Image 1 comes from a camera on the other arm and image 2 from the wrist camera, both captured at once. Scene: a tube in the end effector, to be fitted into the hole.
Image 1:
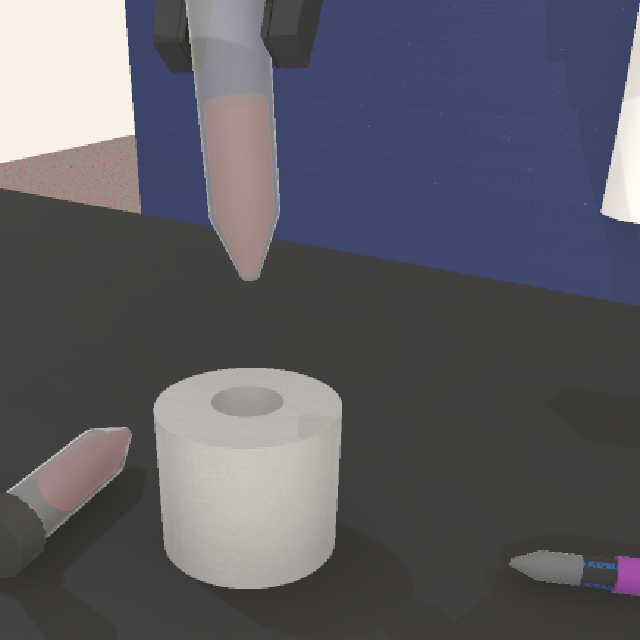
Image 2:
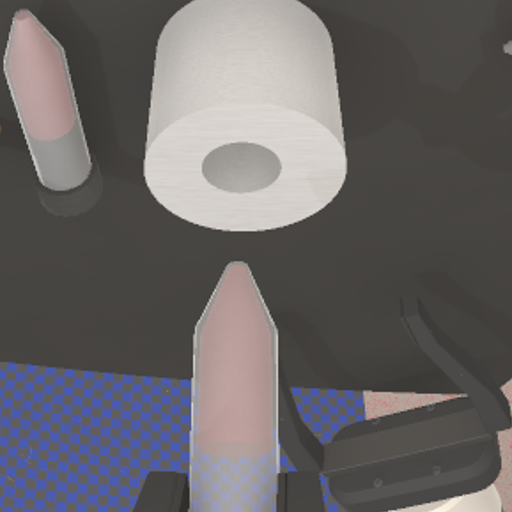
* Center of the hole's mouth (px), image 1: [247, 401]
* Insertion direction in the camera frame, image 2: [-0.08, -0.82, 0.57]
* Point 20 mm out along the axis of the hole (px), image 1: [246, 337]
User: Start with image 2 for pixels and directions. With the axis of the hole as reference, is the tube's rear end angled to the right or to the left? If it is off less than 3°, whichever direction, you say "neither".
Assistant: neither
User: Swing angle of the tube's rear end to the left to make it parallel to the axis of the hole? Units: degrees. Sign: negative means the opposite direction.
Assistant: -2
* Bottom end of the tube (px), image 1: [250, 277]
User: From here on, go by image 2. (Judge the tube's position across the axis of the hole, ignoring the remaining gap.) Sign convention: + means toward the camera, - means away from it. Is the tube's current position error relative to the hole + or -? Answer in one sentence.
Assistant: The error is +.
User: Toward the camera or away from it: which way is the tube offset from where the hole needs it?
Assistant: Toward
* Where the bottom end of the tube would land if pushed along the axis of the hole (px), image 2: [236, 155]
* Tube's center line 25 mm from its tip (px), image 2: [235, 362]
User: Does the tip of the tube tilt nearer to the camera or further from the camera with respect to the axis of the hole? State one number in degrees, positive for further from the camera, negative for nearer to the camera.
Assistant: -5
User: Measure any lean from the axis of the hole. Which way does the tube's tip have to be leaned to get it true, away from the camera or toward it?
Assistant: Away
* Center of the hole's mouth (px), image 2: [241, 168]
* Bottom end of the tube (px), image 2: [237, 265]
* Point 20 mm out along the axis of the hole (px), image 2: [242, 227]
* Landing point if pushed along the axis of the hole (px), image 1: [251, 393]
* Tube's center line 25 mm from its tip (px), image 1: [242, 186]
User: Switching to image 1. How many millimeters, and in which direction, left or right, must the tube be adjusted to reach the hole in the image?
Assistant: 1.3 mm, left
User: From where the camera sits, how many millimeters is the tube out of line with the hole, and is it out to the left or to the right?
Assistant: 1.3 mm, to the right
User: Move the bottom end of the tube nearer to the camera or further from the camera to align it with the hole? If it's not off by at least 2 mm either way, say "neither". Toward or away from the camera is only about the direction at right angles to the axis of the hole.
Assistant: Nearer
